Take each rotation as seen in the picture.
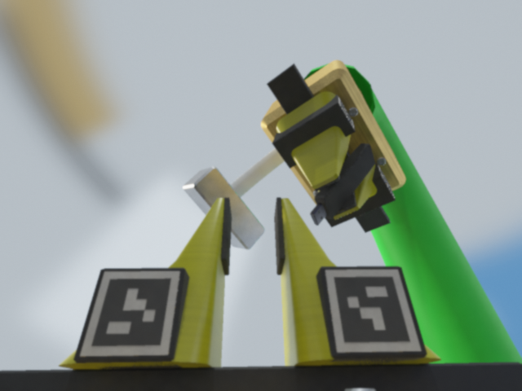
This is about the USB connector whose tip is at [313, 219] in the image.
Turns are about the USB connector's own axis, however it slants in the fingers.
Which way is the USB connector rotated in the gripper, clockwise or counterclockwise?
Clockwise

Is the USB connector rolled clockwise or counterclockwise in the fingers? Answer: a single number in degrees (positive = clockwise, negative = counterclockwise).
16.5
